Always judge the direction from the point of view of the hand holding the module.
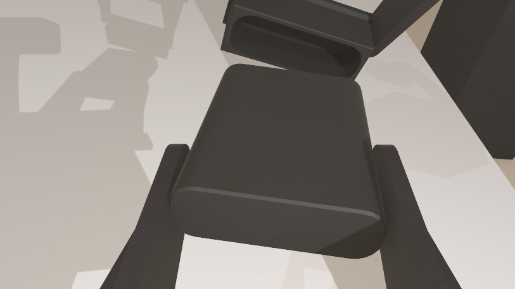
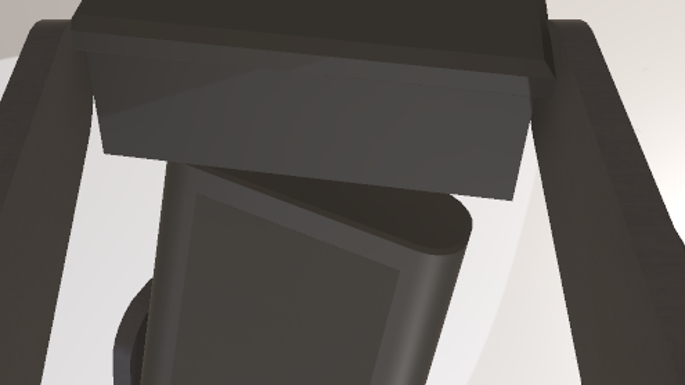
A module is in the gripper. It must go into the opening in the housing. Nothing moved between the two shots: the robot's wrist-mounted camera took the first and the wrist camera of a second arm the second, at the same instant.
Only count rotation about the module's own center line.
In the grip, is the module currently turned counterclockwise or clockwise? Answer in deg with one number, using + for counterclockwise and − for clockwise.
-6
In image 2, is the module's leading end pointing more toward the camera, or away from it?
toward
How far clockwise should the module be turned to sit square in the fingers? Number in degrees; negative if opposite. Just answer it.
-6
